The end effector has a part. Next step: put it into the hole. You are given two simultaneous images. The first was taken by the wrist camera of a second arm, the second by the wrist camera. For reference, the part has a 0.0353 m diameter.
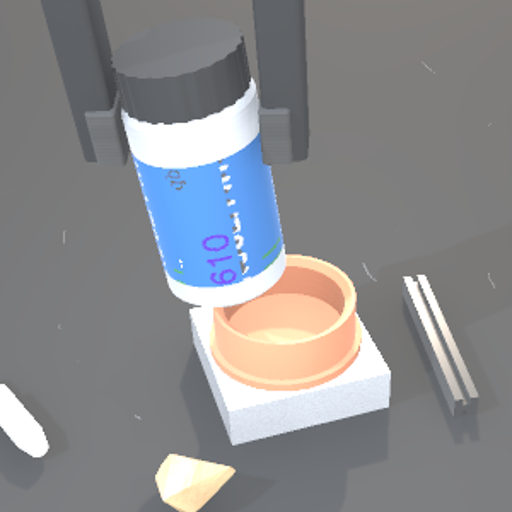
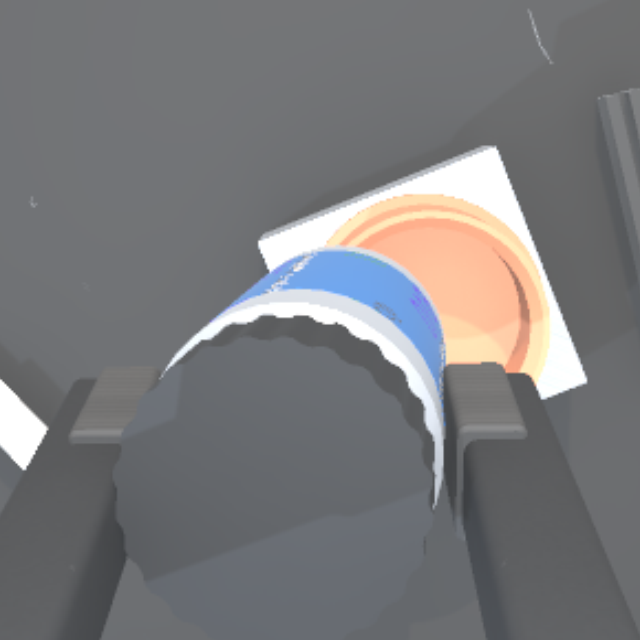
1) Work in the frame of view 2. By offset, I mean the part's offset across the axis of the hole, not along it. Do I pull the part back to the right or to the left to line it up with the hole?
right

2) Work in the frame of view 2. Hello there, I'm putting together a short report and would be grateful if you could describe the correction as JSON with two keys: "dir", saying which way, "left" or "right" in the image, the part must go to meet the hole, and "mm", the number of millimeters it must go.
{"dir": "right", "mm": 16.0}

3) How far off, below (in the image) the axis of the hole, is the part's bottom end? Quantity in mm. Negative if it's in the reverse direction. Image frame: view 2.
1.0

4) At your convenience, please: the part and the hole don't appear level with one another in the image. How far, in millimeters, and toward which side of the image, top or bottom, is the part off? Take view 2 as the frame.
Toward the bottom, 1.0 mm

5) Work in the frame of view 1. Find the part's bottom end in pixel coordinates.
(227, 274)

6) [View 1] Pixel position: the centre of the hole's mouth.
(283, 297)

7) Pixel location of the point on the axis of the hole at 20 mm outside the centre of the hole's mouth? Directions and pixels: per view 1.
(280, 241)

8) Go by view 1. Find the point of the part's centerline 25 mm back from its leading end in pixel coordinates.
(211, 201)

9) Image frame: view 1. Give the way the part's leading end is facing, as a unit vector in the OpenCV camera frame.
[0.17, 0.72, 0.67]

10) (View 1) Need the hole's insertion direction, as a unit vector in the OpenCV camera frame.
[0.07, 0.72, 0.69]

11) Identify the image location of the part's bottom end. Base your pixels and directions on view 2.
(342, 346)

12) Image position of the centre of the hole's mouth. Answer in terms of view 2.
(430, 330)

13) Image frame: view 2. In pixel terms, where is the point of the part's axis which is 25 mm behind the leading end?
(324, 384)

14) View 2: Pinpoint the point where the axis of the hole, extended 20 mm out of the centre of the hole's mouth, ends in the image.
(442, 355)

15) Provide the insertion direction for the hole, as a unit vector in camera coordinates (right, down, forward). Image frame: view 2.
[0.01, -0.08, 1.00]

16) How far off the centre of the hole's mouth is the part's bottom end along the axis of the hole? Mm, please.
9.1 mm

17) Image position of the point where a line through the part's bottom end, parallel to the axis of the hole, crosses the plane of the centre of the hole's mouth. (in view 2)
(341, 335)

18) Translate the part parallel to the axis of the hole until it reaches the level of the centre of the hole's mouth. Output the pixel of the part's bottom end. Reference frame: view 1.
(230, 298)
